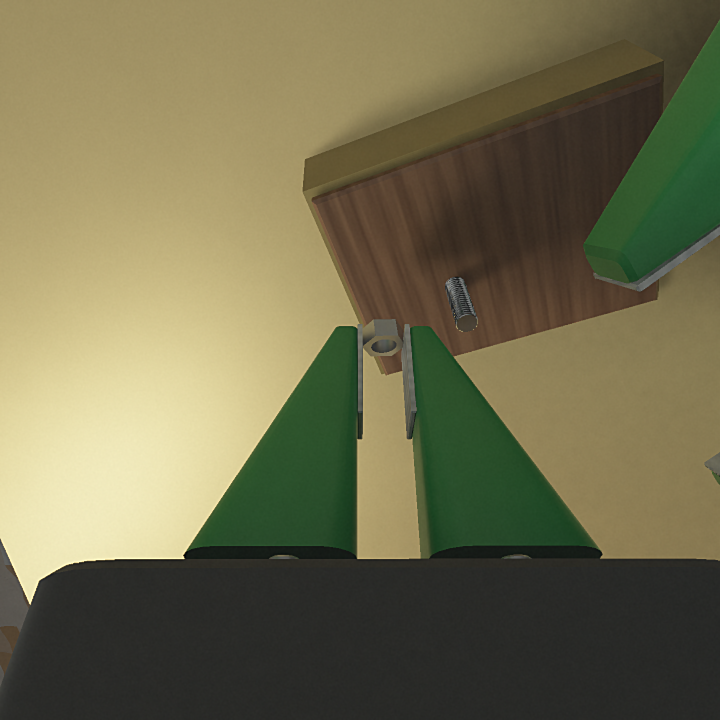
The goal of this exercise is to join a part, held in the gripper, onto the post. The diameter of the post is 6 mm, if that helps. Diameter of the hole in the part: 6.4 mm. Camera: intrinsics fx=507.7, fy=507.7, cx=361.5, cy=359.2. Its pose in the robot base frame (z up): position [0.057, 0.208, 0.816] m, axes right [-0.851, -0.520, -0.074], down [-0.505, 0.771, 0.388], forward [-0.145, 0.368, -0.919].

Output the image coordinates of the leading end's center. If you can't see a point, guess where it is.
(381, 329)
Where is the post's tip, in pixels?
(467, 323)
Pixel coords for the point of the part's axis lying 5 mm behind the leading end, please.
(383, 345)
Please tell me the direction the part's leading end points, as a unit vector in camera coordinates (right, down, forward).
[-0.10, -0.86, 0.50]
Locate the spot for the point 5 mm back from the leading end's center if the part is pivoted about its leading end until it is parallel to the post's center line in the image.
(382, 341)
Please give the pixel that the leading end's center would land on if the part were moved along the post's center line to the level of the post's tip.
(381, 324)
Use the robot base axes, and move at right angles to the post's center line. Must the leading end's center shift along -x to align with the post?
yes
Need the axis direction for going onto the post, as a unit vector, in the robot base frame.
[0.23, -0.19, -0.96]
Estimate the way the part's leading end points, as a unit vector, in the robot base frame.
[0.45, -0.43, -0.79]
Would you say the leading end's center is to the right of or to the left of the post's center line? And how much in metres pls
left, 0.0216 m
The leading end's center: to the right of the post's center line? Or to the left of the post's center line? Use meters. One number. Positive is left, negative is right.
0.0216
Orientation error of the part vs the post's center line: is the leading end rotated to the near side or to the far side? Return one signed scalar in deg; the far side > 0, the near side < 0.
-21
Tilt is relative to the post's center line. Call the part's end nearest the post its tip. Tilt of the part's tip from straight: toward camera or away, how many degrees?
Toward, 21°
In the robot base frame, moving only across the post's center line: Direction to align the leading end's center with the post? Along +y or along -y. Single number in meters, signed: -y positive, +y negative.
0.0117
